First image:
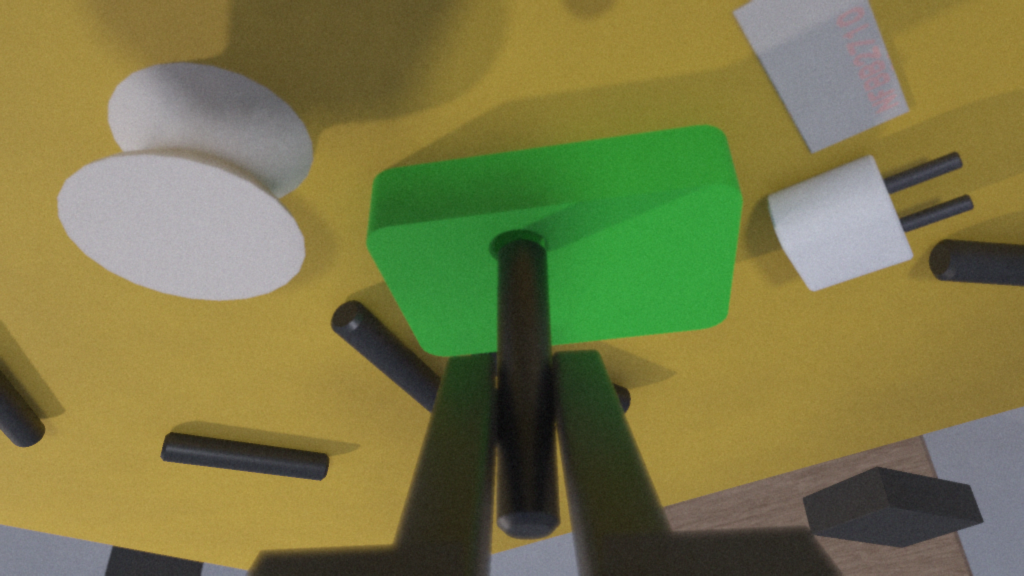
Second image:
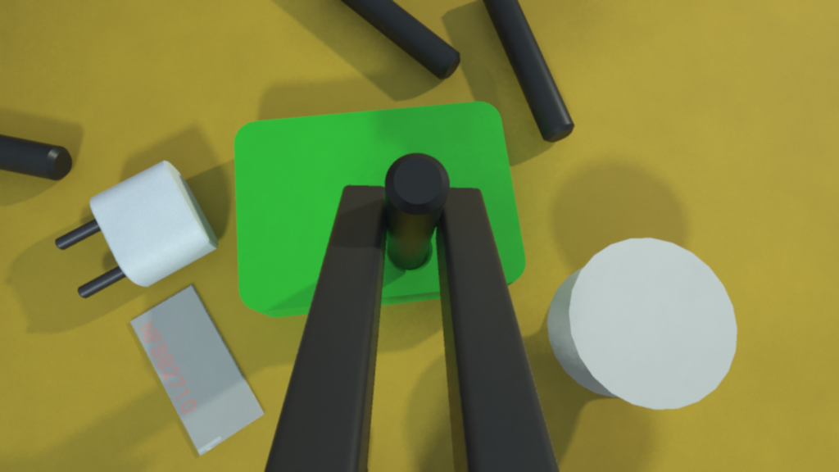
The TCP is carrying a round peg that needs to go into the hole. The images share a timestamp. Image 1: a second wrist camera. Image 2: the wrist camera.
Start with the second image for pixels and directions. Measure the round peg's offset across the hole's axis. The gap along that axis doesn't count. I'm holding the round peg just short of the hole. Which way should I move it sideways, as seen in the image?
Right.

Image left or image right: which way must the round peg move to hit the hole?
Image right

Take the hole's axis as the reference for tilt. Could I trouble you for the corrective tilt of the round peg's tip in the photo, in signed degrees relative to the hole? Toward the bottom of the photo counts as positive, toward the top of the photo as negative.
+2°

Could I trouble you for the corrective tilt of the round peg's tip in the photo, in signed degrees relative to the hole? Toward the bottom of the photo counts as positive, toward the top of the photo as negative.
+2°
